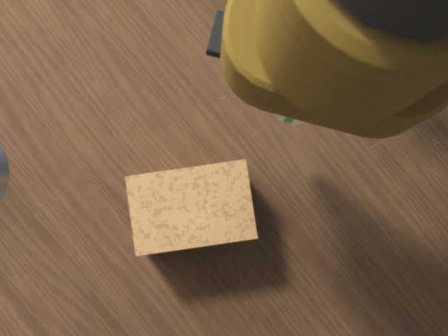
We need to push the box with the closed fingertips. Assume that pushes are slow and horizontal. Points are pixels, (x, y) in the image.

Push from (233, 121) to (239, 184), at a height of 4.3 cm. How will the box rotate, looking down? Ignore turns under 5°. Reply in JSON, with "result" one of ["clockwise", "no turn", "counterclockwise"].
{"result": "clockwise"}
